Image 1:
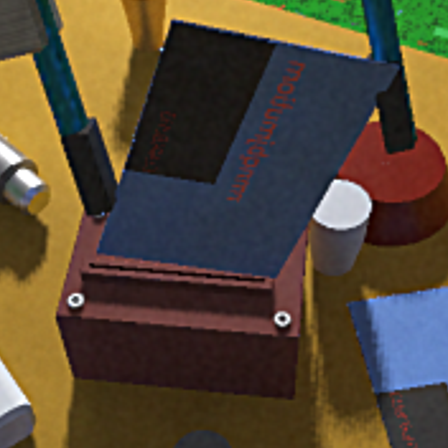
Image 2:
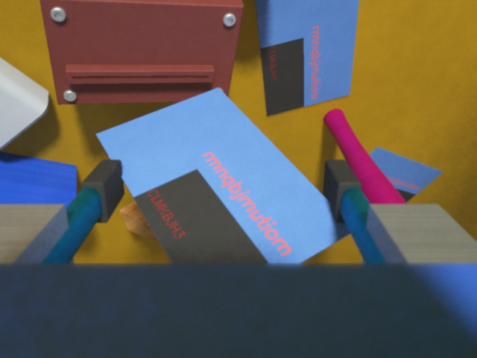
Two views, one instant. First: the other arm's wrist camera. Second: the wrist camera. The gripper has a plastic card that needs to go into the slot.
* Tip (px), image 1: (188, 265)
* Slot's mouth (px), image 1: (176, 273)
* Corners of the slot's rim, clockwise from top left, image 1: (91, 263), (262, 278), (262, 282), (90, 267)
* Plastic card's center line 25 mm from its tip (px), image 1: (212, 212)
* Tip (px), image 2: (160, 110)
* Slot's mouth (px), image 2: (143, 77)
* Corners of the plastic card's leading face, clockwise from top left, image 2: (99, 132), (215, 88), (215, 90), (99, 134)
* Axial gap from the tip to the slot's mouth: 13.4 mm
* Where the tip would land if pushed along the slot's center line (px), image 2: (156, 89)
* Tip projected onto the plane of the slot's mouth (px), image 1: (190, 291)
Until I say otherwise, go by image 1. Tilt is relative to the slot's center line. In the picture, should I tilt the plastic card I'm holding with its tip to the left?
No
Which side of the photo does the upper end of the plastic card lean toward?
The right.
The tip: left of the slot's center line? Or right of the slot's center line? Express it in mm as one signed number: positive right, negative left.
3.8
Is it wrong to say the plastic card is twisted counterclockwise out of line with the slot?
No
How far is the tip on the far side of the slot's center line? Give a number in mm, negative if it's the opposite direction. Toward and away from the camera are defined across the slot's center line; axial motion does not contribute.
-7.3
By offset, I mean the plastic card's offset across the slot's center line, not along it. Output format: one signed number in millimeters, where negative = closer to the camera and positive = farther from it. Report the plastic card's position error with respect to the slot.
-7.3
